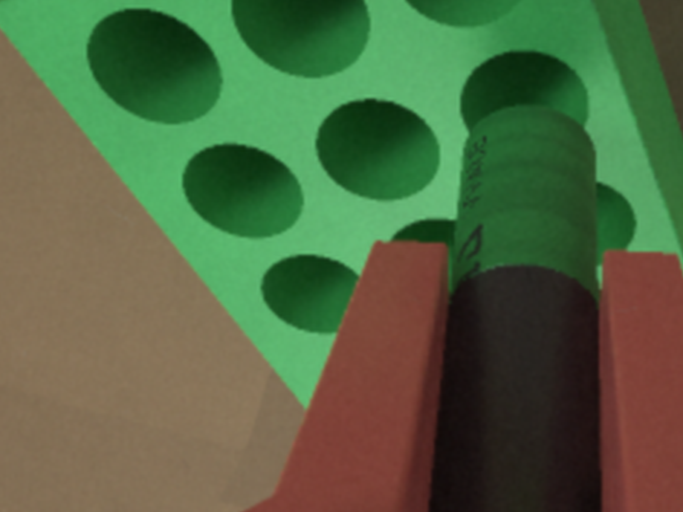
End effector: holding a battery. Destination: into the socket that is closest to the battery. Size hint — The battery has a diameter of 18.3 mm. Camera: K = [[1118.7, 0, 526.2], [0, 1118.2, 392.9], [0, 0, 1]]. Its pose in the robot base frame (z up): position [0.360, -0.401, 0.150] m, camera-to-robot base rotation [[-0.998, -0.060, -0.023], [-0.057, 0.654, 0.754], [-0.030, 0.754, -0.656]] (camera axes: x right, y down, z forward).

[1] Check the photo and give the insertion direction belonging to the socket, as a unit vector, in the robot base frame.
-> [0.00, 0.00, -1.00]
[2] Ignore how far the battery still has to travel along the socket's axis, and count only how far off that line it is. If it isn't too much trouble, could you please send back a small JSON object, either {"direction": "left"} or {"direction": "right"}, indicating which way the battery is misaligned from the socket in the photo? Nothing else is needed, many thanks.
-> {"direction": "right"}
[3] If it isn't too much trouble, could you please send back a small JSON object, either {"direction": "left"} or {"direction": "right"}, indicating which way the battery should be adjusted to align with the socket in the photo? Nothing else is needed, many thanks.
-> {"direction": "left"}
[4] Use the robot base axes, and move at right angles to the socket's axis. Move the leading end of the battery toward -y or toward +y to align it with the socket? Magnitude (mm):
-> 0 mm
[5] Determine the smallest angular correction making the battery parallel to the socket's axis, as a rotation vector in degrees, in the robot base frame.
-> [3, 0, 0]
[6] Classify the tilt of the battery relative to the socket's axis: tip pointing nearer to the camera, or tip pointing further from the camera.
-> Nearer
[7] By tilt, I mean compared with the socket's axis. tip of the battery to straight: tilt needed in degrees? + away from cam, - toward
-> +3°
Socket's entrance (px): (524, 107)
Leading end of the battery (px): (529, 158)
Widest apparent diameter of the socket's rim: 130 px
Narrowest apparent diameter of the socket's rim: 109 px
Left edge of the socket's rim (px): (459, 104)
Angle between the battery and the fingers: 19°
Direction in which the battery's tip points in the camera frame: [0.03, -0.79, 0.62]
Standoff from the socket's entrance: 12 mm
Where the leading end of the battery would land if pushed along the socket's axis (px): (531, 107)
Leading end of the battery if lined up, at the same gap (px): (521, 158)
